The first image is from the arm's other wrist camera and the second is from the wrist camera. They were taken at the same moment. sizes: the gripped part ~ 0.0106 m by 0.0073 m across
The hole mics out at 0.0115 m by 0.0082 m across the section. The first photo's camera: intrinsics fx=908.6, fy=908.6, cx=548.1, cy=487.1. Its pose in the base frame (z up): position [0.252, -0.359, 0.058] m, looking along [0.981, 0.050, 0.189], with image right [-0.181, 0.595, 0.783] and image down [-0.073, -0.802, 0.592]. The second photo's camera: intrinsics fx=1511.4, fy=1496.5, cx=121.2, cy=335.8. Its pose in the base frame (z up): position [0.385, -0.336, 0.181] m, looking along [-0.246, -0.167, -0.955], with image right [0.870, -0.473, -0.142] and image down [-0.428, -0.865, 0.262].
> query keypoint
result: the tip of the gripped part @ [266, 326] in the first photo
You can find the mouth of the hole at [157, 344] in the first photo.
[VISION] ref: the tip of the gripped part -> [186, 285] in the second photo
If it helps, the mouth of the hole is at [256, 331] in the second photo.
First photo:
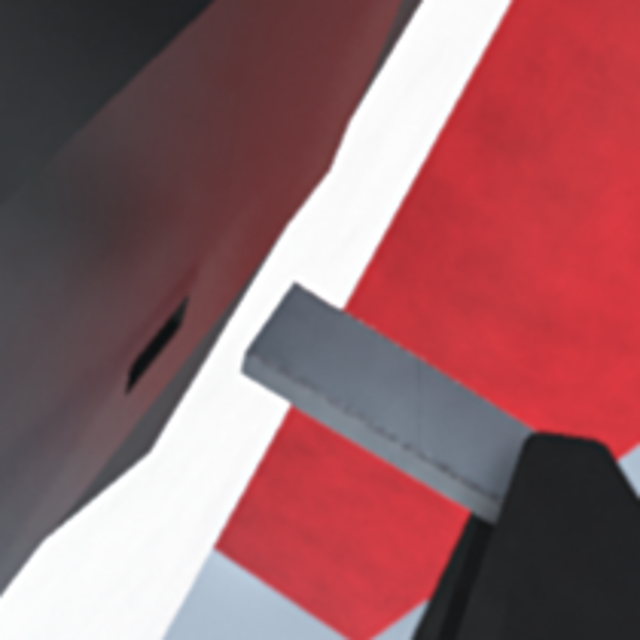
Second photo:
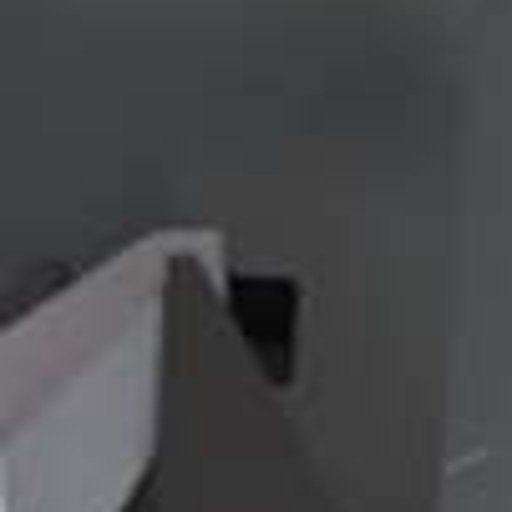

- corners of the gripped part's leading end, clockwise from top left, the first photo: [296, 276], [286, 306], [237, 376], [244, 350]
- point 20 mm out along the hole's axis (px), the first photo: [317, 441]
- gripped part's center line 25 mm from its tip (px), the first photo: [461, 445]
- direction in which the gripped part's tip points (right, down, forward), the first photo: [-0.83, -0.51, -0.22]
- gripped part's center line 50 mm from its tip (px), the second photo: [87, 390]
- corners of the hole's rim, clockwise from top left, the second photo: [218, 273], [300, 277], [294, 388], [213, 384]
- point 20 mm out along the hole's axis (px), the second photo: [244, 368]
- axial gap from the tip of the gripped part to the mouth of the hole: 8.9 mm
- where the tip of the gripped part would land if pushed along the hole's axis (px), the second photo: [194, 274]
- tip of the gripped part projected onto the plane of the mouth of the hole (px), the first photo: [192, 280]

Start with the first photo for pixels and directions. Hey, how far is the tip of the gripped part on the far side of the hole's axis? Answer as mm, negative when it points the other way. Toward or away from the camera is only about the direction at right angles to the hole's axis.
-3.0
